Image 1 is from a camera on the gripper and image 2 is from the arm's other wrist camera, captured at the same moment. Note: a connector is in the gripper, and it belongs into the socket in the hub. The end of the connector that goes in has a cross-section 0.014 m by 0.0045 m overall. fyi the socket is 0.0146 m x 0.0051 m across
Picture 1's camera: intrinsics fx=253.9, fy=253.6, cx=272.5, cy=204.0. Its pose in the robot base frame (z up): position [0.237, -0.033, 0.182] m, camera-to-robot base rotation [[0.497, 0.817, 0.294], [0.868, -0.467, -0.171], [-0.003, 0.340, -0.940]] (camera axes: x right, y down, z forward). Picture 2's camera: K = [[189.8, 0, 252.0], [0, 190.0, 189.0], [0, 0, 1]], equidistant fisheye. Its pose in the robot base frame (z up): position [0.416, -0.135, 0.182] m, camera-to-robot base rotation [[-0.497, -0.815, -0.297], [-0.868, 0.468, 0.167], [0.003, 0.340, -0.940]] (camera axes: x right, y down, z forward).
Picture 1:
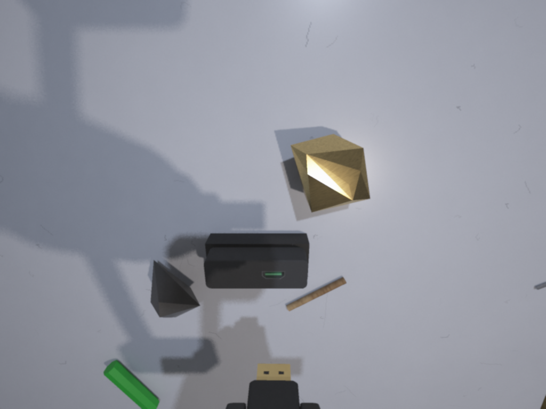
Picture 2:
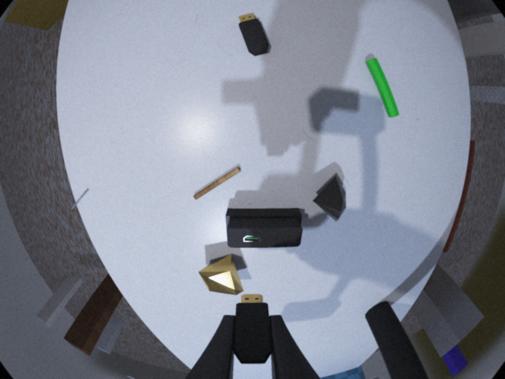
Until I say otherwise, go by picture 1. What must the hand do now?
It's lined up and straight, so slide it straight in.
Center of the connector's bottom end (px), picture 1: [273, 367]
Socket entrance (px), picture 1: [273, 274]
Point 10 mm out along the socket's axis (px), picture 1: [273, 284]
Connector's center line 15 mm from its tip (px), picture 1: [273, 404]
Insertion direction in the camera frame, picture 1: [0.00, -0.34, 0.94]
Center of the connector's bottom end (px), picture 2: [251, 295]
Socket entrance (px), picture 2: [252, 238]
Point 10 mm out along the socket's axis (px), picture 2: [252, 245]
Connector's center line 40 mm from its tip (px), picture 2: [252, 351]
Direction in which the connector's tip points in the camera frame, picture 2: [-0.01, -0.34, 0.94]
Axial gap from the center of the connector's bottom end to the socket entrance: 66.9 mm
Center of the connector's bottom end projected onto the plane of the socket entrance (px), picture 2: [251, 238]
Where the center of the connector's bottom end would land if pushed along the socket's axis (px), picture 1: [273, 274]

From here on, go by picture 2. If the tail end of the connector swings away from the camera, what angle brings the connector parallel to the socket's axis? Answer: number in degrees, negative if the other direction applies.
0
